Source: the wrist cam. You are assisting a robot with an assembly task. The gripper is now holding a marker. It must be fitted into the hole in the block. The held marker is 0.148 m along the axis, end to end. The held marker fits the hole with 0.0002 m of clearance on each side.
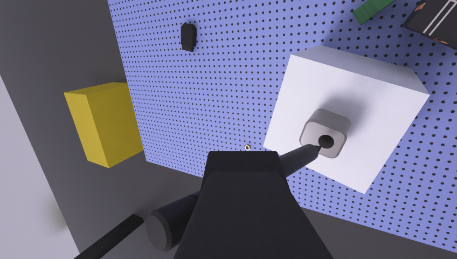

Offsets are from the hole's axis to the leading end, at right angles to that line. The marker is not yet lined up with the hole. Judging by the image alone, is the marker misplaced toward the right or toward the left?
Toward the left
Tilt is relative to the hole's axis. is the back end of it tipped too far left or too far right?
left
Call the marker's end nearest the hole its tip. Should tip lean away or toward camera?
toward
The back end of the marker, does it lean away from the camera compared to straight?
No
